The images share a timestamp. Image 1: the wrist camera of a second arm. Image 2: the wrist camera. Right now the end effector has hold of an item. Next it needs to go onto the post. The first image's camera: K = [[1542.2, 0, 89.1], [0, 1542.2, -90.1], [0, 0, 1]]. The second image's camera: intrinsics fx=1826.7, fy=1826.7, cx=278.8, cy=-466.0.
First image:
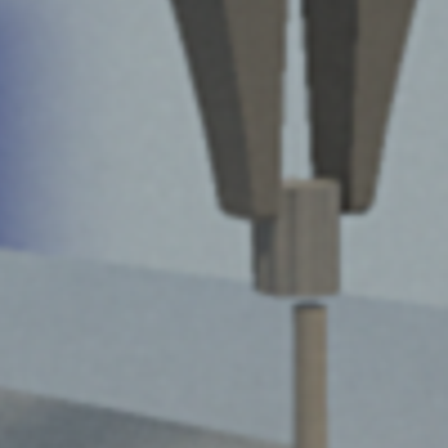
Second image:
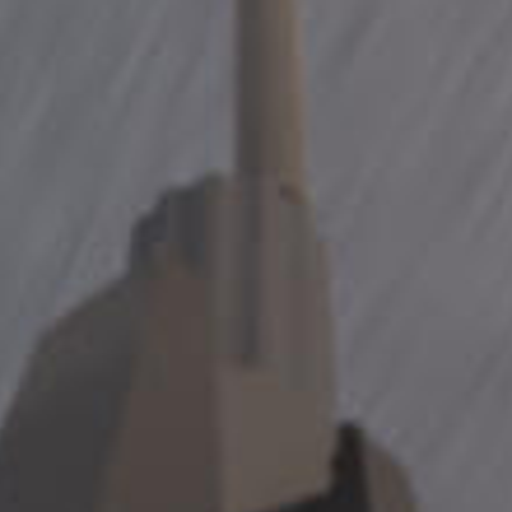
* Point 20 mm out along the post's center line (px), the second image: [277, 416]
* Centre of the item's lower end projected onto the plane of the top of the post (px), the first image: [296, 301]
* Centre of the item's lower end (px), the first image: [296, 290]
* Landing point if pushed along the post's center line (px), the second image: [227, 238]
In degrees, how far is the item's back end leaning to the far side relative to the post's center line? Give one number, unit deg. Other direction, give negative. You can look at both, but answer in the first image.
1
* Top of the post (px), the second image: [272, 210]
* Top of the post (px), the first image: [309, 306]
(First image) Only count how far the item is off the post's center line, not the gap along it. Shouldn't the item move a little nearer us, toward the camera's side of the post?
Yes
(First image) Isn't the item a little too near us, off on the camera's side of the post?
No
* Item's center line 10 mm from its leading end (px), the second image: [224, 357]
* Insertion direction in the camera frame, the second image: [-0.02, -0.32, 0.95]
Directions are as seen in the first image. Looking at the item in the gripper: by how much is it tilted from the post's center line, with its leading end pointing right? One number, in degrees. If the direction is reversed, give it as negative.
0
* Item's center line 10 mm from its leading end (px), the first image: [296, 231]
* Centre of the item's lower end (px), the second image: [227, 256]
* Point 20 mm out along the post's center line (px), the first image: [309, 188]
